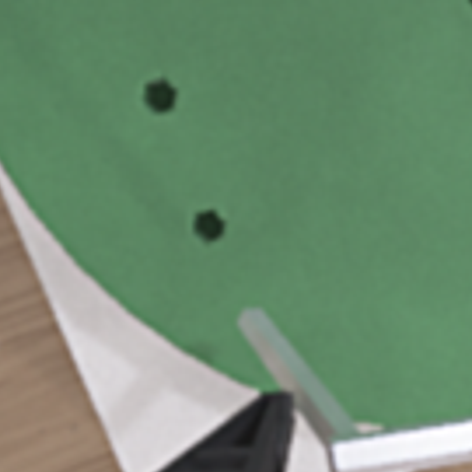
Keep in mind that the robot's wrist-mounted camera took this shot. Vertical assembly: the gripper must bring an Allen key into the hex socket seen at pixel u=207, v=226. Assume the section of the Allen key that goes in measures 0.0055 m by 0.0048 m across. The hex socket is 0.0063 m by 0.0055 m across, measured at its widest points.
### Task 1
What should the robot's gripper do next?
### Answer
Swing the Allen key's back end 19° left and 6° up in the image, pivoting on its leading end. Turn it 16° counterclockwise, as seen from its back end. Move the Allen key 8 mm left and 16 mm up in the image. Then push it straight in.
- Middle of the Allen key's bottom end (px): (252,321)
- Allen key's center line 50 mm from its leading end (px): (330,424)
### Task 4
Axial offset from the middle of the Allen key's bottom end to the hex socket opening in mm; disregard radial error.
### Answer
Hard to tell from nearly end-on: roughly 0 to 19 mm. A side view would settle it.
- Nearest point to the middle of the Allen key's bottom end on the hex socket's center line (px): (197,230)
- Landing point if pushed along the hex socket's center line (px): (260,313)
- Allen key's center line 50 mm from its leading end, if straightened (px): (192,390)
